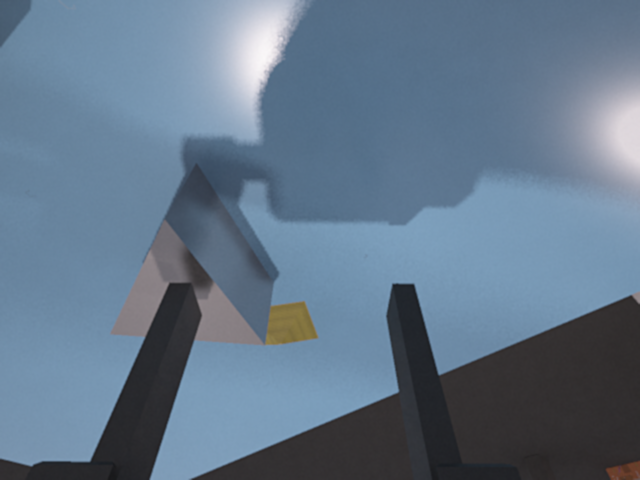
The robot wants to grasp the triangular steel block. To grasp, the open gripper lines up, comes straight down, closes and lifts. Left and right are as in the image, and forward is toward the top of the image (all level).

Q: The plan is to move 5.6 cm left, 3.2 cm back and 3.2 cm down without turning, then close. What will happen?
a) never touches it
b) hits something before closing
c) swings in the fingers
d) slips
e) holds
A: b

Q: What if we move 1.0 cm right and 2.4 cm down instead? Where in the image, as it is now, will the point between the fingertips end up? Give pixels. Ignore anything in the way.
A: (321, 252)

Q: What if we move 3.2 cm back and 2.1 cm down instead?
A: (299, 306)

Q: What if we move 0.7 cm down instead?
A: (294, 282)

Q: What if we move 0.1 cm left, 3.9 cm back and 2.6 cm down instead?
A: (298, 309)
